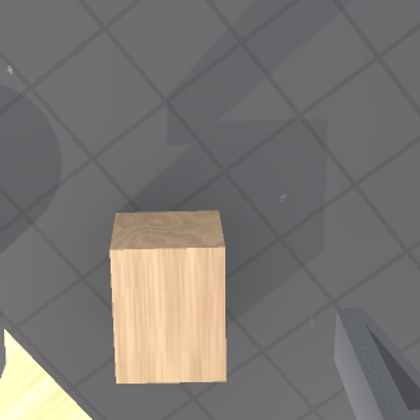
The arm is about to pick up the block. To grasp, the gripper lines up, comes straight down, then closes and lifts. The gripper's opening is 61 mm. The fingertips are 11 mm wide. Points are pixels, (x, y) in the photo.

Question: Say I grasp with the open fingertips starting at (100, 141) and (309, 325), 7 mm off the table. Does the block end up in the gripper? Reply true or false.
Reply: false
